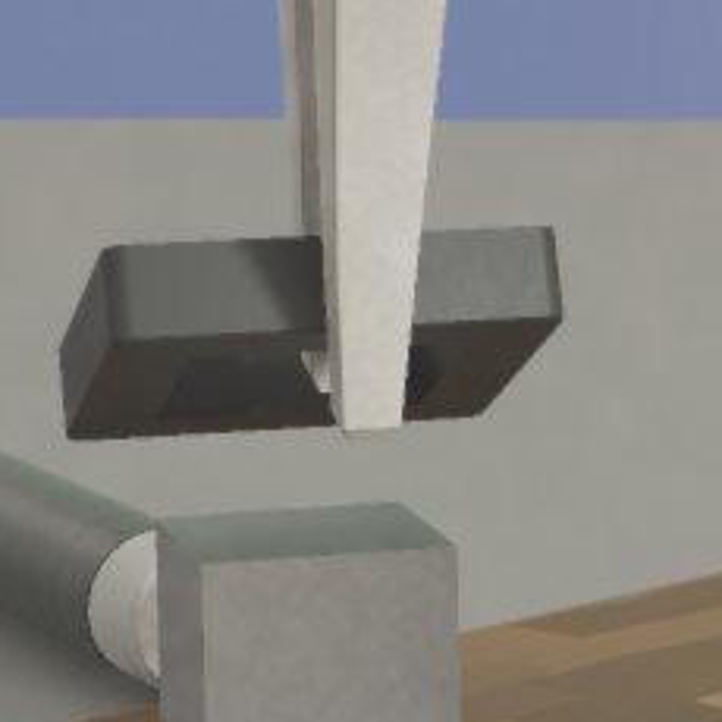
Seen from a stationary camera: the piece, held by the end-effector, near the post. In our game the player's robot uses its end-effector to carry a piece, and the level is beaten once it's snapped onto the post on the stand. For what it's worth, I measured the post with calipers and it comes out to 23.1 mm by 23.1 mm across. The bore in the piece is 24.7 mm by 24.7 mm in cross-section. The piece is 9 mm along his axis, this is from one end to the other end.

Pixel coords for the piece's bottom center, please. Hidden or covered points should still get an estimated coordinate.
(309, 382)
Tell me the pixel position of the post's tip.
(303, 531)
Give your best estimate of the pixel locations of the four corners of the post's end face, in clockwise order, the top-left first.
(155, 517), (398, 501), (457, 546), (201, 564)
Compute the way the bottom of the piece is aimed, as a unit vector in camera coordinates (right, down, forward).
[0.13, 0.97, -0.20]
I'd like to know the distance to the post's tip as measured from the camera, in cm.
39.4 cm
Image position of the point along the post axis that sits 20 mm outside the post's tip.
(298, 317)
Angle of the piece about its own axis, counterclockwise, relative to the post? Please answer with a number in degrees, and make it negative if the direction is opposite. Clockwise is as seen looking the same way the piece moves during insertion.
-2
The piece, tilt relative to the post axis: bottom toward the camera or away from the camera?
toward
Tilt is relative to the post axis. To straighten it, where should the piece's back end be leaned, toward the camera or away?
It should be leaned toward the camera.
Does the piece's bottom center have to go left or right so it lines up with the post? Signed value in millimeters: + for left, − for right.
0.8
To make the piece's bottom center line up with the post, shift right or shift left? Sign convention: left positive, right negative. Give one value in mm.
0.8
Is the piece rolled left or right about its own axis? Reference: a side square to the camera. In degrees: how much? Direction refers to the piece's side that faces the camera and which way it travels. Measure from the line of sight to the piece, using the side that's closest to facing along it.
right, 10 degrees
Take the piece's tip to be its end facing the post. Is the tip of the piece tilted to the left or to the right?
The tip is tilted to the right.
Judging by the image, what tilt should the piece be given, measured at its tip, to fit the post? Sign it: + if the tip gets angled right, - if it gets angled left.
-4°
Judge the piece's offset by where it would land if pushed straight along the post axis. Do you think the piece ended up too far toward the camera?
Yes
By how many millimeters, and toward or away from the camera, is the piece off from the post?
3.3 mm toward the camera.
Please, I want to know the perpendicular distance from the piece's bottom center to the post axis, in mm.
3.4 mm
